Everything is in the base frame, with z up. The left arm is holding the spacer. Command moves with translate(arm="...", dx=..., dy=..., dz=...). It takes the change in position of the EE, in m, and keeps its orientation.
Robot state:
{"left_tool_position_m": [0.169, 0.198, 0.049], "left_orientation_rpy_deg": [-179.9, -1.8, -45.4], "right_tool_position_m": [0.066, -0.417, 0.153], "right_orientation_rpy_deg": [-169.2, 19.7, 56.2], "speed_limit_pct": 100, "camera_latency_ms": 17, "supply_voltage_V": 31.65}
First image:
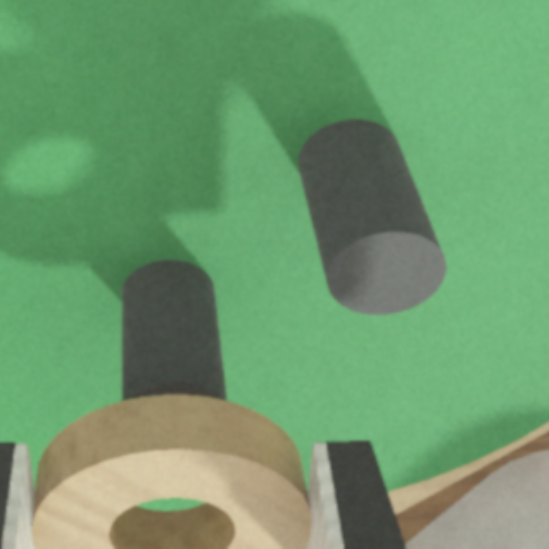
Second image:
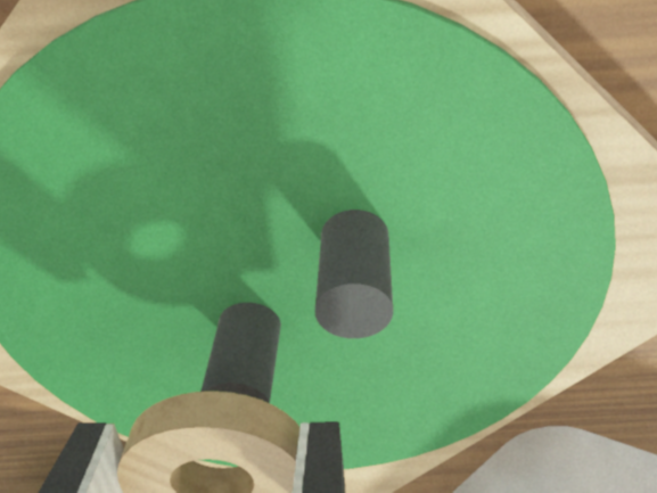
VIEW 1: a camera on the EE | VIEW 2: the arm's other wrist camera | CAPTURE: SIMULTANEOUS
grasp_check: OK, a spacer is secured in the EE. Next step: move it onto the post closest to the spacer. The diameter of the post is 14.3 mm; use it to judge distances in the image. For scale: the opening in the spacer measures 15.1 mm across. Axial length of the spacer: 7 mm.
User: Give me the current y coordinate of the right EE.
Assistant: -0.417 m
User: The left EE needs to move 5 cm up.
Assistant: translate(arm="left", dx=0.000, dy=0.000, dz=0.050)
